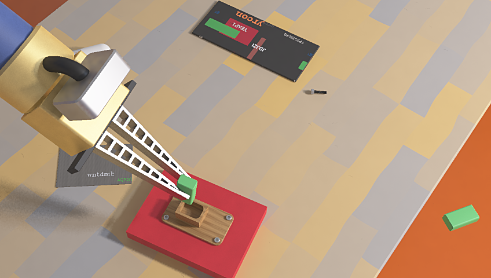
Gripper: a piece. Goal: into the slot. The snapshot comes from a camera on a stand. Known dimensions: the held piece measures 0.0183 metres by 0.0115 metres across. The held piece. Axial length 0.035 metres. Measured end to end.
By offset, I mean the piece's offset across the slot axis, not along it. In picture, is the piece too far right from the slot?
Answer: No
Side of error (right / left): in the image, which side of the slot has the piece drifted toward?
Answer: Left
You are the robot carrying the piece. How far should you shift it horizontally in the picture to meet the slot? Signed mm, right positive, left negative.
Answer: +5.5 mm
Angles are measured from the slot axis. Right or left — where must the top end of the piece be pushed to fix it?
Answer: It must be pushed to the left.
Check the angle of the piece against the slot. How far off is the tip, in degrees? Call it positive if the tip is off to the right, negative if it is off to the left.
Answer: -6°
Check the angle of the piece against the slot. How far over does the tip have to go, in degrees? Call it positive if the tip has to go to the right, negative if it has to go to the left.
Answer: +6°
